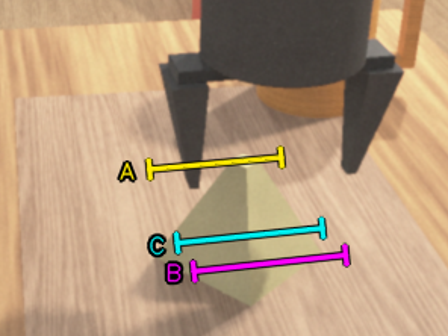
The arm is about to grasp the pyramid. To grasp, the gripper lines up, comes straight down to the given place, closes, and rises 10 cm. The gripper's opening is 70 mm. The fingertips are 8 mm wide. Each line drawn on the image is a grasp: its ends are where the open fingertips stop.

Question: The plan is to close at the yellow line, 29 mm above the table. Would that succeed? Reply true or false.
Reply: false
